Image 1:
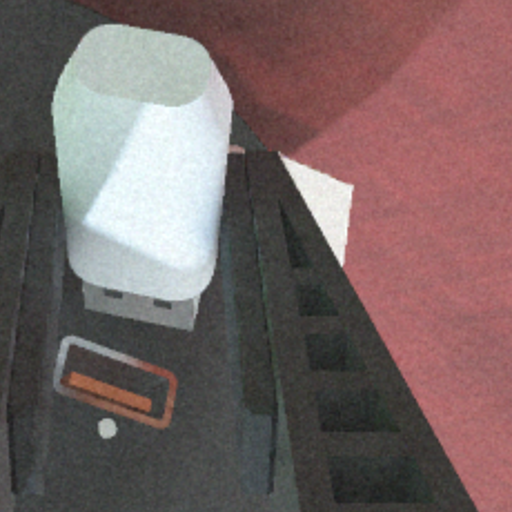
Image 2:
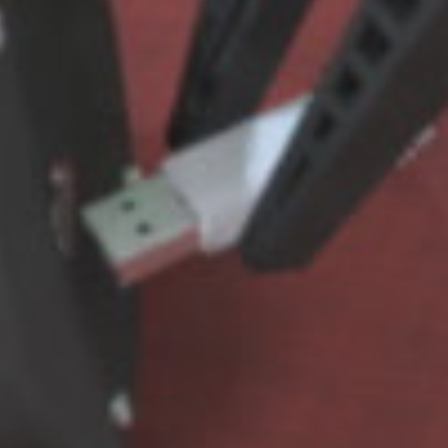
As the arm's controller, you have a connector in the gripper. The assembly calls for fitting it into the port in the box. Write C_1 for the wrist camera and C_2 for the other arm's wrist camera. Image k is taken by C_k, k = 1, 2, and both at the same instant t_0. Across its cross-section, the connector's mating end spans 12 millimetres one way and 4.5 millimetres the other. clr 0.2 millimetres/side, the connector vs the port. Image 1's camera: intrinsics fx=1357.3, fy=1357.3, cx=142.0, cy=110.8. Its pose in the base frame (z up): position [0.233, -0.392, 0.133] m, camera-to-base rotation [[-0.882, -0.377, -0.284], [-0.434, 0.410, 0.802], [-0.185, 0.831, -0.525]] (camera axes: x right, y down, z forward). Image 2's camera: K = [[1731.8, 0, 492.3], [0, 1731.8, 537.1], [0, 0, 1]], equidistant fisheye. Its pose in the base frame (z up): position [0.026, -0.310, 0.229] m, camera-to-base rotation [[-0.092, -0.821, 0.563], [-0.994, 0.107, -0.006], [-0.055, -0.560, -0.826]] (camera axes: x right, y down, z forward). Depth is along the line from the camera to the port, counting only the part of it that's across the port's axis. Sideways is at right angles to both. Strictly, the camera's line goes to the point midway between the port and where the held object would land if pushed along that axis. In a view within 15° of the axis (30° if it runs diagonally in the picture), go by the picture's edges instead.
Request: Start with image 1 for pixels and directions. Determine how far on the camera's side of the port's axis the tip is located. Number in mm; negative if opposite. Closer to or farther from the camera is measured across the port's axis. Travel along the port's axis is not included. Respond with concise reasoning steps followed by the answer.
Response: Image 1: tip at (142, 301), port at (115, 382)
Image 2: tip at (100, 249), port at (64, 204)
Let g be the gap along the axis, d the offset away from image 1's camera, and s the offset downward in image 1
s ≈ -5.7 mm
In image 1 it looks 6.8 mm out along the axis: 0.48 g + 0.87 d + 0.03 s = 6.8
In image 2 it looks 3.9 mm out along the axis: 0.98 g + 0.01 d - 0.22 s = 3.9
Solving: g = 2.6 mm, d = 6.6 mm
So: -6.6
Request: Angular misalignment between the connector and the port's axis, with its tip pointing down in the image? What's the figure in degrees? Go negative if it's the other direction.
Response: 19
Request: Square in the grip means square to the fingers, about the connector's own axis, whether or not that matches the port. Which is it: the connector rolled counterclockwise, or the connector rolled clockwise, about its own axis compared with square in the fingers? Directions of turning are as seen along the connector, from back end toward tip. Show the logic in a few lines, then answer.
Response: Across its tip, its midline runs from (88, 290) to (196, 313)
Square in the fingers, that would run from (87, 301) to (197, 301)
So it's rolled about 13° clockwise
So: Clockwise
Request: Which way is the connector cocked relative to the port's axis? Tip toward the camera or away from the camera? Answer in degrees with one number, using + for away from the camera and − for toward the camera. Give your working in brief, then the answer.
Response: Tip at (142, 301)
30 mm back along its center line: (142, 165)
If it were straight, that would be at (285, 203)
The difference has a component of 79.6 px toward the camera
At about 8.88 px/mm, that's 79.6 / 8.88 = 9.0 mm
Its back end leans asin(9.0 / 30) = 17° that way, so its tip points away from the camera
So: 17
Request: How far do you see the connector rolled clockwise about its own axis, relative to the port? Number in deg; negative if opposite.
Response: 2
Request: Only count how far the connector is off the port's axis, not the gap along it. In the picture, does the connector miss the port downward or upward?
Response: It misses upward in the picture.
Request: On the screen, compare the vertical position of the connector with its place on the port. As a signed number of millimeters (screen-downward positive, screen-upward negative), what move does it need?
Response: +5.7 mm
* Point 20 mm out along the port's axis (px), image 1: (203, 329)
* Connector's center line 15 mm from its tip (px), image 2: (203, 199)
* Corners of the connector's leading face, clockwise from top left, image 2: (79, 211), (113, 263), (122, 287), (88, 235)
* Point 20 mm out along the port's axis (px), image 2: (220, 183)
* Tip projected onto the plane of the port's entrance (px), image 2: (80, 251)
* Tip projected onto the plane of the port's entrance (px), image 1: (131, 309)
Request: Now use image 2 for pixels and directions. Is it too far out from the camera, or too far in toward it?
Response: Too far out from the camera, 5.9 mm.
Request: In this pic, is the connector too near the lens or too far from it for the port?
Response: Too far
